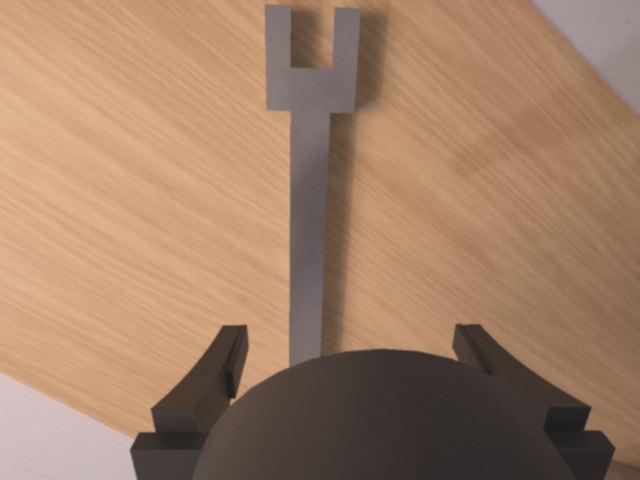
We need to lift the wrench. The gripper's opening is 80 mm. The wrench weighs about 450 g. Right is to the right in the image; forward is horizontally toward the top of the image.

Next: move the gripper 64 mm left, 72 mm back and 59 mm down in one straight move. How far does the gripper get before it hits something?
All the way

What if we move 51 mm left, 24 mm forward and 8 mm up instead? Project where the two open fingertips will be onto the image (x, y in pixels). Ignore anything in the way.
[92, 293] and [323, 293]

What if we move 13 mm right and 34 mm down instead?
[288, 292] and [456, 292]
